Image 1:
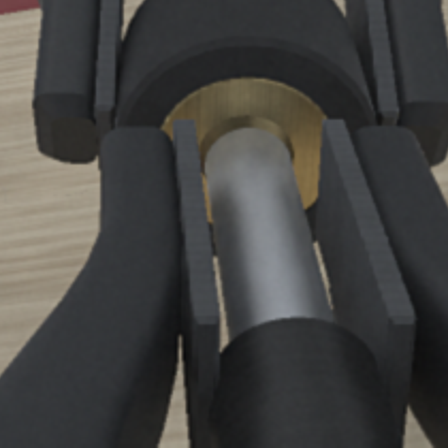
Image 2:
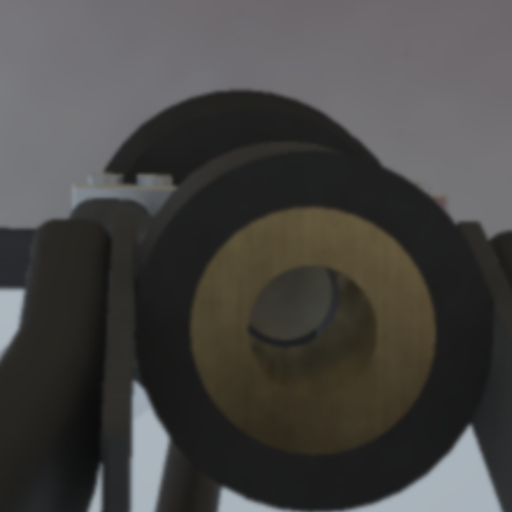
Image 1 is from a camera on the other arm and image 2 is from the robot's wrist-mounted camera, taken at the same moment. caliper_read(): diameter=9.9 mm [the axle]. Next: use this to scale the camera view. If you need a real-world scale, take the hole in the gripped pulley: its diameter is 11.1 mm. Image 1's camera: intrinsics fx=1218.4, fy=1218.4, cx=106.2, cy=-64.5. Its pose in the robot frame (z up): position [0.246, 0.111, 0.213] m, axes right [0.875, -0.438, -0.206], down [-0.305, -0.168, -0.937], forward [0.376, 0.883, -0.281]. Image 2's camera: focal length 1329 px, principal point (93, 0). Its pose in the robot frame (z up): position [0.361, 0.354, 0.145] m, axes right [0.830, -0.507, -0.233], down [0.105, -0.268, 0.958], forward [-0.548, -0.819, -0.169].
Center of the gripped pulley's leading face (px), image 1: (245, 156)
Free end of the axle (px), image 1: (247, 166)
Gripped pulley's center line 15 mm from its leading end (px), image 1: (239, 89)
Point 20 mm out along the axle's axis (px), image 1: (231, 85)
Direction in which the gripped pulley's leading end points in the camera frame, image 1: [-0.05, 0.40, -0.91]
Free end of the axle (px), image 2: (283, 291)
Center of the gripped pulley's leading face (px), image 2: (285, 292)
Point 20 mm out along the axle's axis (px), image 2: (297, 309)
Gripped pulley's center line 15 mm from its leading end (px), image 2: (303, 317)
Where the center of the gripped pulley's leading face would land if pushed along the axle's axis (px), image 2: (283, 290)
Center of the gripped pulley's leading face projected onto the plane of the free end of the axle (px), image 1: (247, 166)
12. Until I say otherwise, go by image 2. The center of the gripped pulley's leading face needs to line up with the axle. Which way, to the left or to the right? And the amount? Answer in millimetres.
0.0 mm
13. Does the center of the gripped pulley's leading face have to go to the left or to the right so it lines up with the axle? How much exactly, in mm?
0.0 mm
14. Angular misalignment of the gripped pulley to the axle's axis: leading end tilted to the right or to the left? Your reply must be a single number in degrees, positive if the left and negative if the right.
3
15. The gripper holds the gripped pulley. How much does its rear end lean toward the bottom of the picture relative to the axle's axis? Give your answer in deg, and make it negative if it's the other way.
4
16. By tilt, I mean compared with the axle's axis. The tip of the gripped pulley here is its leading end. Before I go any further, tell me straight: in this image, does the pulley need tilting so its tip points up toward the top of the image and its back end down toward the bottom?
No
